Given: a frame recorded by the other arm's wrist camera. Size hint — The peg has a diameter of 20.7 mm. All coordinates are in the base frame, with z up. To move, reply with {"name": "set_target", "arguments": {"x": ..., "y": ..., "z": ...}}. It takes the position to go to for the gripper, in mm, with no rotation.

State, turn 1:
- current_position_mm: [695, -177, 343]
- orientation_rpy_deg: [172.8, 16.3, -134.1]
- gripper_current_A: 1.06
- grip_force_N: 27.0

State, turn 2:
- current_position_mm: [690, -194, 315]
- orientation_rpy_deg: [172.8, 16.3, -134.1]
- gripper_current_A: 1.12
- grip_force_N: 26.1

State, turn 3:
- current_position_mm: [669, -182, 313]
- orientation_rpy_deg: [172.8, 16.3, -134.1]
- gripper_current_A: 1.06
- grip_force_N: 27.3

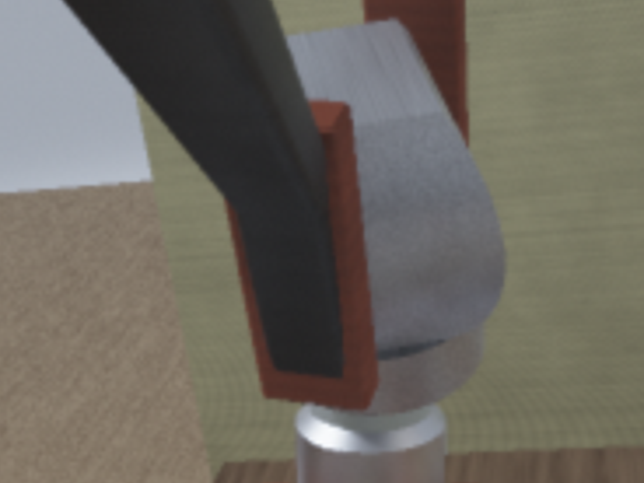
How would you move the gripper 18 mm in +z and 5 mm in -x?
{"name": "set_target", "arguments": {"x": 664, "y": -182, "z": 331}}

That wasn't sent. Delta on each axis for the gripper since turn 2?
[-21, 12, -2]
